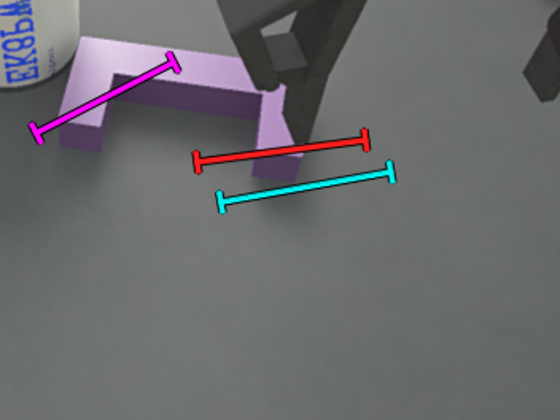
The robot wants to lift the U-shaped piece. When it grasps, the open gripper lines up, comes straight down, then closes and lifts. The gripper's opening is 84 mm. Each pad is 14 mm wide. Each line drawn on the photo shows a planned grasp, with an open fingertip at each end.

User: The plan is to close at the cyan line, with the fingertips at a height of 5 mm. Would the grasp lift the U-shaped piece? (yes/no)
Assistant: no
